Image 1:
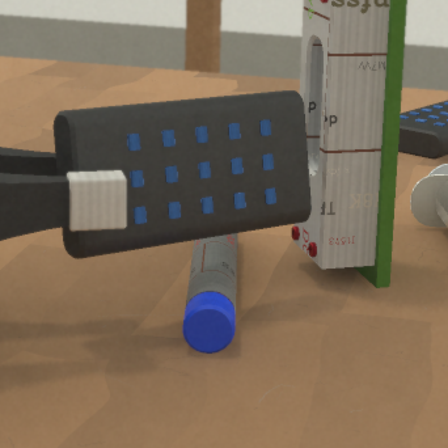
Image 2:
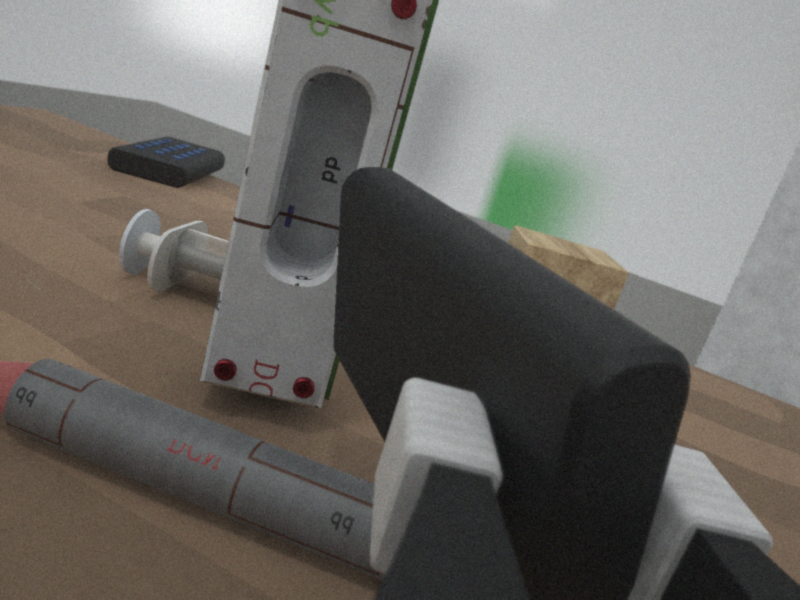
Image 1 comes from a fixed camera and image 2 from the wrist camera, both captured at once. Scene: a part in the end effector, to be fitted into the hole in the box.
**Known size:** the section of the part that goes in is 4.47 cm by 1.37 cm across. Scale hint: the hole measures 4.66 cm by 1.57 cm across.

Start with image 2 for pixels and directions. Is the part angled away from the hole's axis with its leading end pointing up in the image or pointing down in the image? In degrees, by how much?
Up, 4 degrees

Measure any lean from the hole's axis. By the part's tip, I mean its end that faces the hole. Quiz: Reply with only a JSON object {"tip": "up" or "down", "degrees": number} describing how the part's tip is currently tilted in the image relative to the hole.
{"tip": "up", "degrees": 4}

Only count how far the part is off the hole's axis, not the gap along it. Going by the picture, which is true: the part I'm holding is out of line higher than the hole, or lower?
lower

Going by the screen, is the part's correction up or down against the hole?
The correction is up on the screen.

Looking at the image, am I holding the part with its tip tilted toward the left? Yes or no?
Yes

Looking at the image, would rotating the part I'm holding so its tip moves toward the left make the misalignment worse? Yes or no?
Yes

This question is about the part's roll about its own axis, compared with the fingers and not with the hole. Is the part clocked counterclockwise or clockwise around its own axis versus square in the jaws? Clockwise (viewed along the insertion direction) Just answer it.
Counterclockwise

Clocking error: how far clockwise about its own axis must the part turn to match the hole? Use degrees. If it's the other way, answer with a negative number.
+12

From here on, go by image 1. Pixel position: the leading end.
[298, 156]

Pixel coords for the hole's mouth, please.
[312, 105]

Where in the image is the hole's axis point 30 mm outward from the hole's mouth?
[229, 108]

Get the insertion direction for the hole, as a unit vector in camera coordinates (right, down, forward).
[0.94, -0.04, 0.34]

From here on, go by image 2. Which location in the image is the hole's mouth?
[317, 182]

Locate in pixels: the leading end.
[366, 269]

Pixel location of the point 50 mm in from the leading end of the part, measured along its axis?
[462, 381]

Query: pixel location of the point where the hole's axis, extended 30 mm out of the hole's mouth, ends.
[305, 207]

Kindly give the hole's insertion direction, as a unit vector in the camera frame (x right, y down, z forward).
[-0.05, -0.32, 0.94]

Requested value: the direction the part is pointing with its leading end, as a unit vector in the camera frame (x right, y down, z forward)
[-0.33, -0.38, 0.86]

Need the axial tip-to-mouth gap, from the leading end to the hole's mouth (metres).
0.0097 m

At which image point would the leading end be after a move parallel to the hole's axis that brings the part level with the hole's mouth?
[366, 257]

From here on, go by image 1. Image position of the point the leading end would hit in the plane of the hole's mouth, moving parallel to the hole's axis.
[325, 154]
